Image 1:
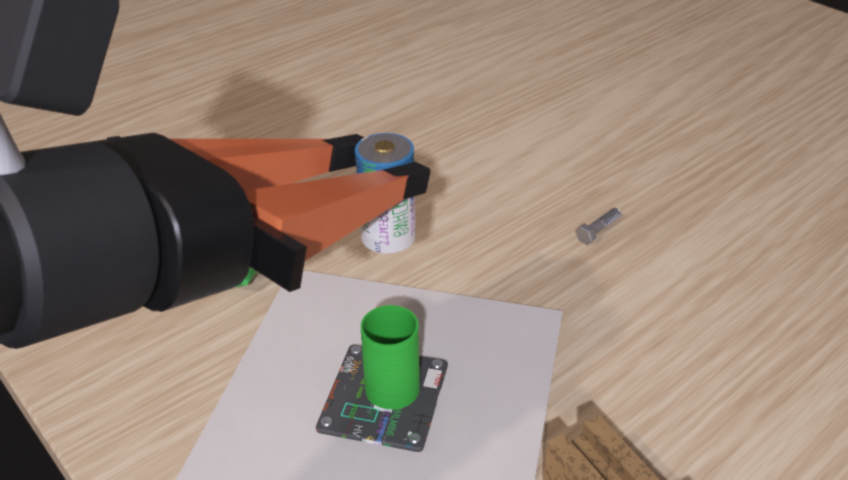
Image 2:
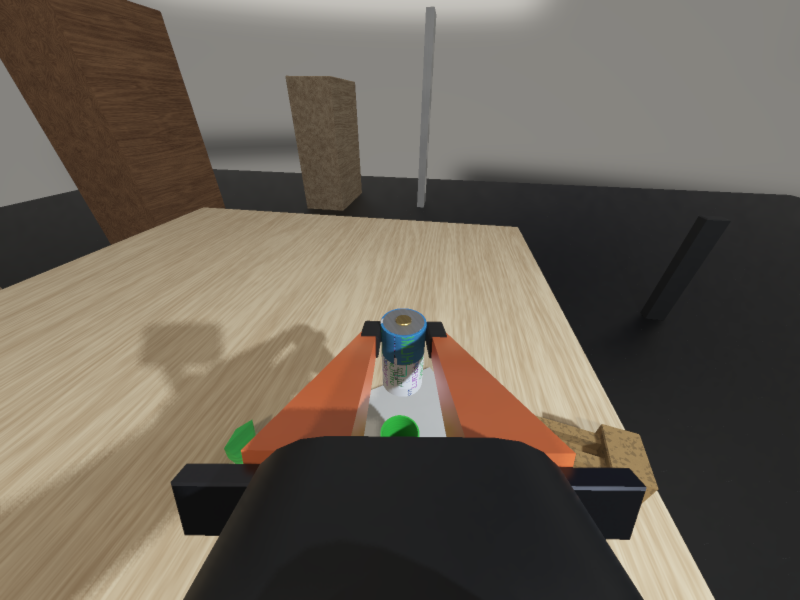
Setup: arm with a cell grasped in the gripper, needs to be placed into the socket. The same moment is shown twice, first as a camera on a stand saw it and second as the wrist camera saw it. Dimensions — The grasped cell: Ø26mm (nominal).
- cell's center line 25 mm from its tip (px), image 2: (402, 353)
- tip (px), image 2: (402, 380)
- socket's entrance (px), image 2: (400, 432)
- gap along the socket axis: 58.7 mm
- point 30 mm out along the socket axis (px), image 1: (387, 282)
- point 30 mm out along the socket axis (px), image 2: (400, 408)

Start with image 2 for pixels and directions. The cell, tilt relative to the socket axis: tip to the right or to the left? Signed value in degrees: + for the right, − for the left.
0

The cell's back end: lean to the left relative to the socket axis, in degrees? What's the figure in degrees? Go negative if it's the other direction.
0
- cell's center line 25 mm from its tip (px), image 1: (386, 193)
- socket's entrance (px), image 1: (389, 325)

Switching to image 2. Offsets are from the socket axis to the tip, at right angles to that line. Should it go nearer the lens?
Yes
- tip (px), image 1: (388, 236)
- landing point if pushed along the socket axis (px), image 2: (401, 430)
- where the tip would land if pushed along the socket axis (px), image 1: (392, 324)
